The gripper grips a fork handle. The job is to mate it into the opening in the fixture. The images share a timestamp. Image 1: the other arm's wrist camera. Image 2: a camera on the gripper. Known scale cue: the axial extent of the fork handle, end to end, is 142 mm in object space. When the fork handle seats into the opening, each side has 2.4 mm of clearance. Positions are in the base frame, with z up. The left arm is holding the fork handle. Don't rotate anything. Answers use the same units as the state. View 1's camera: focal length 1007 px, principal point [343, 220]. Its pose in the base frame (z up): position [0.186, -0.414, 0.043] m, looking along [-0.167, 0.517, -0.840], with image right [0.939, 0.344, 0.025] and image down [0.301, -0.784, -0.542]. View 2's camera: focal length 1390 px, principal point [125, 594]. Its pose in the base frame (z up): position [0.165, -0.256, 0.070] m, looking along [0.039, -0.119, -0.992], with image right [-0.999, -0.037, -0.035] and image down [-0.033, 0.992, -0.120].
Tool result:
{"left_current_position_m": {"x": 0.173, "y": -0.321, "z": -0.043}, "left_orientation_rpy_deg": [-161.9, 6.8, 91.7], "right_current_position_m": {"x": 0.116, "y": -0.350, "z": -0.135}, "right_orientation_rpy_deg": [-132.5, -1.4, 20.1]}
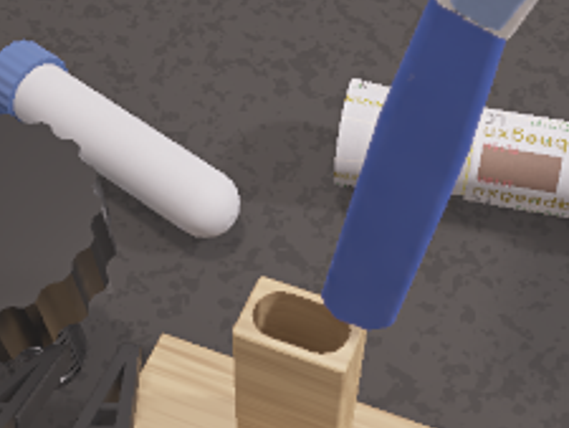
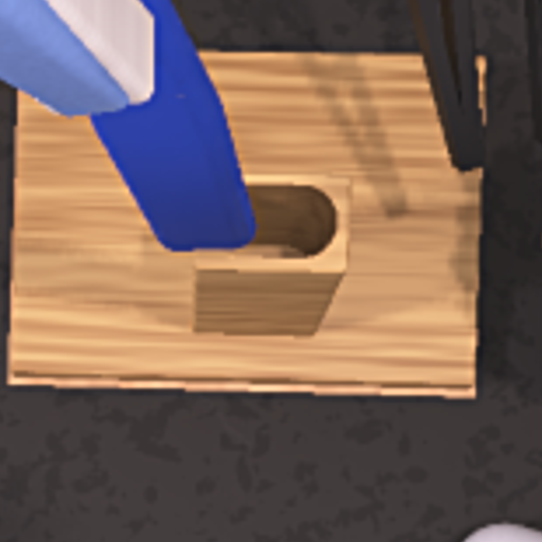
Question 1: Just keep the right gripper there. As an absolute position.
{"x": 0.116, "y": -0.350, "z": -0.135}
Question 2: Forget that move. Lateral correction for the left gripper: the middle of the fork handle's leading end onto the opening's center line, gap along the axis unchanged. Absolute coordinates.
{"x": 0.164, "y": -0.324, "z": -0.043}
